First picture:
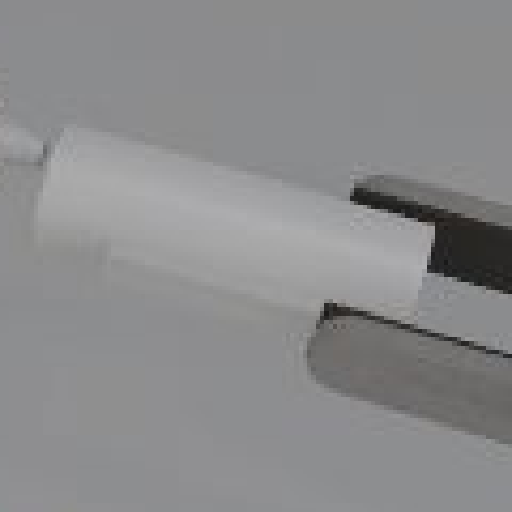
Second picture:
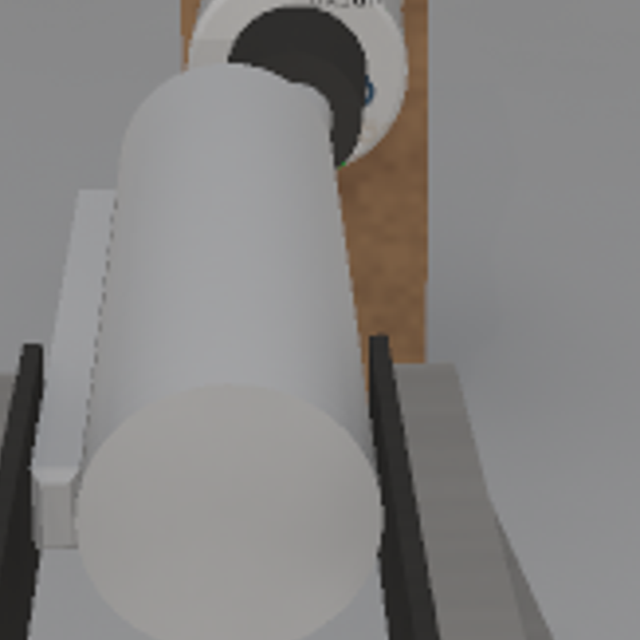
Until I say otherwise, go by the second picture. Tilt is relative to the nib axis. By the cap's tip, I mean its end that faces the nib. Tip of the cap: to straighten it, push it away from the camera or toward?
Away
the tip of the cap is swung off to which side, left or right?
left
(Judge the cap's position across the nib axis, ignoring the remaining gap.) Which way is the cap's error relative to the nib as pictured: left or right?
Left
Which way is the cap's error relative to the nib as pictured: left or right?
Left
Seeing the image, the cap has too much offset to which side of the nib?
The left
